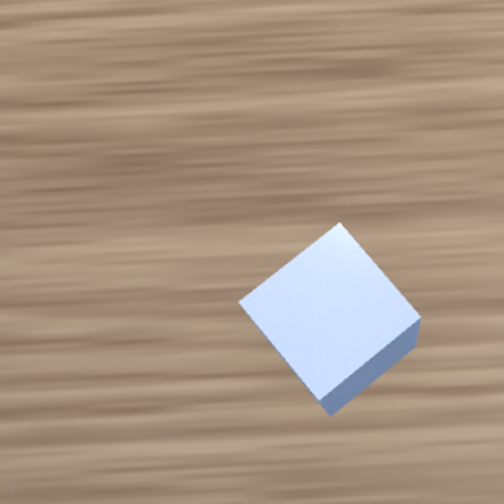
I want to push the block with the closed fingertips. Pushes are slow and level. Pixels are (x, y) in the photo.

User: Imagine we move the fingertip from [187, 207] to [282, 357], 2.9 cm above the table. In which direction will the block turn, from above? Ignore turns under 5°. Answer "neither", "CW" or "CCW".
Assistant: CCW
